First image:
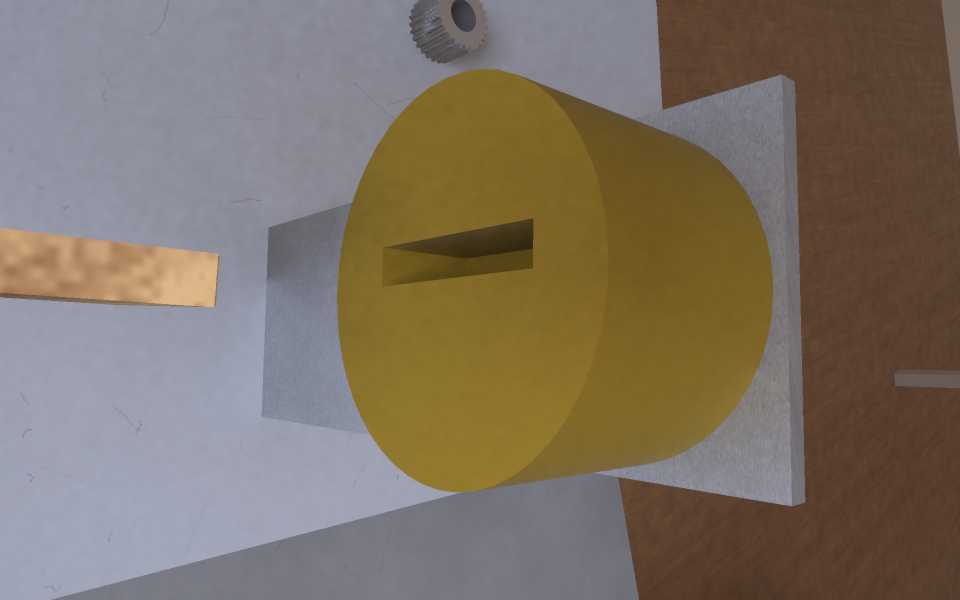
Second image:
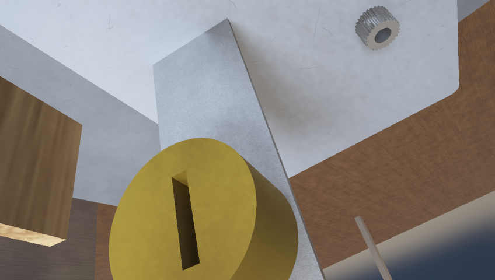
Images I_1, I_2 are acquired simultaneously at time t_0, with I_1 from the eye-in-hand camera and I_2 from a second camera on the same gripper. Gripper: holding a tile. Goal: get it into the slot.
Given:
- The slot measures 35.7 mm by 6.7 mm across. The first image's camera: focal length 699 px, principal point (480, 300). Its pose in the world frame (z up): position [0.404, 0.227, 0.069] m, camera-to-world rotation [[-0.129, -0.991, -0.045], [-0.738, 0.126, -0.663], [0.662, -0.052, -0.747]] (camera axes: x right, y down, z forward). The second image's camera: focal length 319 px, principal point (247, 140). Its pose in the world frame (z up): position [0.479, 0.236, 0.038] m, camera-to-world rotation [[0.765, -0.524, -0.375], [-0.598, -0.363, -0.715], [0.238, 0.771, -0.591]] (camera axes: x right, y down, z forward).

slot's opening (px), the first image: (448, 256)
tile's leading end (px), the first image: (161, 283)
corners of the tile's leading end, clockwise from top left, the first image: (122, 266), (220, 254), (216, 307), (118, 305)
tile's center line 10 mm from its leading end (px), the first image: (60, 275)
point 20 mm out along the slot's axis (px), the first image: (330, 240)
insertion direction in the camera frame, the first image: [0.75, 0.06, 0.66]
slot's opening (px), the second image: (184, 215)
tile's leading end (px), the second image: (68, 179)
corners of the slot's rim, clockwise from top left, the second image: (171, 177), (185, 169), (199, 263), (182, 270)
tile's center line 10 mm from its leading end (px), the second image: (31, 163)
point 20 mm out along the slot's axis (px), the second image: (144, 197)
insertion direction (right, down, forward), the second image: [0.44, 0.45, 0.77]
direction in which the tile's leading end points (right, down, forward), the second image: [0.43, 0.46, 0.78]
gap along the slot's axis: 40 mm
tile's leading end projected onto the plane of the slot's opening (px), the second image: (167, 219)
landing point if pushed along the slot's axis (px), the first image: (441, 304)
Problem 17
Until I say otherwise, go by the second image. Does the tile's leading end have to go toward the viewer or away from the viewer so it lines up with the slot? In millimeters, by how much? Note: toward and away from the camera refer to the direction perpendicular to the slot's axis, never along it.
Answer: 6 mm toward
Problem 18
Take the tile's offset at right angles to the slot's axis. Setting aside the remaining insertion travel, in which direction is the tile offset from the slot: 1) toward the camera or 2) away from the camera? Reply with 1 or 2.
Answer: 2
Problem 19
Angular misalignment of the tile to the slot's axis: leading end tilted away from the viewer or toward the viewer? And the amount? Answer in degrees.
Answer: 1° away
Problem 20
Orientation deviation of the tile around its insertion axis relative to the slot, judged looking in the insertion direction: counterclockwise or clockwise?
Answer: clockwise
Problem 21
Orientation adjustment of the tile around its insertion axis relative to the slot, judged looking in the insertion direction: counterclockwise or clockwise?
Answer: counterclockwise
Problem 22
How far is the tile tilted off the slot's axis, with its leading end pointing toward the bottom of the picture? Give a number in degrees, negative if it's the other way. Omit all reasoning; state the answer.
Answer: 0
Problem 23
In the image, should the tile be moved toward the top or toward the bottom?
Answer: Top
